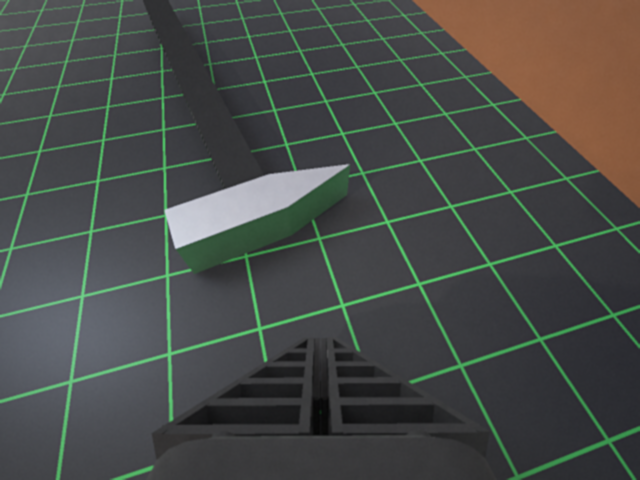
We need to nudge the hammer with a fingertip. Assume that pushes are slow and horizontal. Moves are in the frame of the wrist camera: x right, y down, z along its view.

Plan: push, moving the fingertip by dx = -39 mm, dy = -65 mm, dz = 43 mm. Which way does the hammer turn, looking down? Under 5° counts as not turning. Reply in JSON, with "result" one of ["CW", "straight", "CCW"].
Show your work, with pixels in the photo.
The push goes from (320, 356) to (242, 193).
In the photo, it goes mostly up.
The center of mass is at (239, 184).
The push's line passes through the center of mass.
Pushing up, through the center of mass, slides it with almost no turn.
Answer: {"result": "straight"}
